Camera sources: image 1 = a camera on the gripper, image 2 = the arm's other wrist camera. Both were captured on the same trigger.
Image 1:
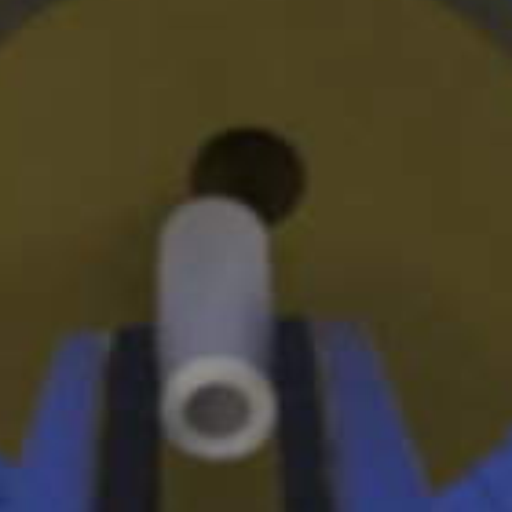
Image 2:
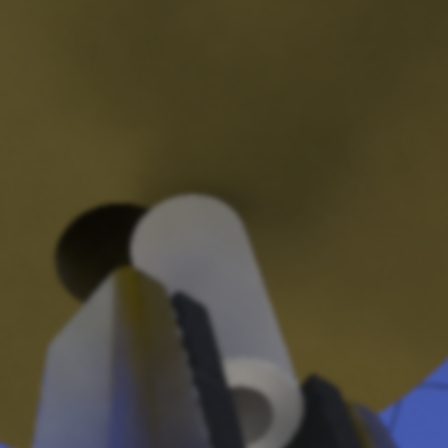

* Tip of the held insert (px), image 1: (213, 245)
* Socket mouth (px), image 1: (247, 180)
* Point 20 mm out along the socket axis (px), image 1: (252, 334)
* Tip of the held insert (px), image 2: (188, 246)
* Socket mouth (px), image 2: (116, 257)
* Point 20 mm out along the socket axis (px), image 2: (146, 428)
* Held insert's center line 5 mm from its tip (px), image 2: (198, 282)
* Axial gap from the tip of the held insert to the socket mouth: 1.8 mm
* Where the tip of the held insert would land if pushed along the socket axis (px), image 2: (185, 233)
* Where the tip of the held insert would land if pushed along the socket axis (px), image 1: (213, 232)
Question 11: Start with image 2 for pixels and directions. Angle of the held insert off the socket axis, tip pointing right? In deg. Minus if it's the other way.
0
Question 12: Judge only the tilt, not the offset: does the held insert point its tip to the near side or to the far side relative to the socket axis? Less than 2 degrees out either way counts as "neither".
neither
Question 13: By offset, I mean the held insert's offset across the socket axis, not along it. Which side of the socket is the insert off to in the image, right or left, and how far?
Right, 4.7 mm
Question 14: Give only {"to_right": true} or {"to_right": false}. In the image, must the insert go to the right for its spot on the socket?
{"to_right": false}
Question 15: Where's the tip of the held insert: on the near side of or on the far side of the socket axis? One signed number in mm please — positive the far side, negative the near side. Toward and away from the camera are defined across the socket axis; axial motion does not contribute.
-0.6
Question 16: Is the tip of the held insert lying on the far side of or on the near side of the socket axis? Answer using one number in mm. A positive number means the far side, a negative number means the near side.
-0.6
